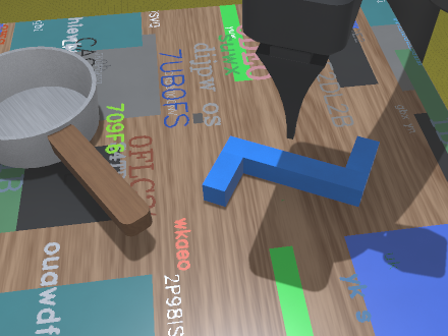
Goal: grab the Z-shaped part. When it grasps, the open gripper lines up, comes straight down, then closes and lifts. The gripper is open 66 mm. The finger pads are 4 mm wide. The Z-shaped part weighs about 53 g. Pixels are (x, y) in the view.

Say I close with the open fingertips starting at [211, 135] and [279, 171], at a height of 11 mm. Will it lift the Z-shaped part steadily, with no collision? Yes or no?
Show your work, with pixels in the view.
Way in: a finger hits the Z-shaped part at [280, 164].
Answer: No
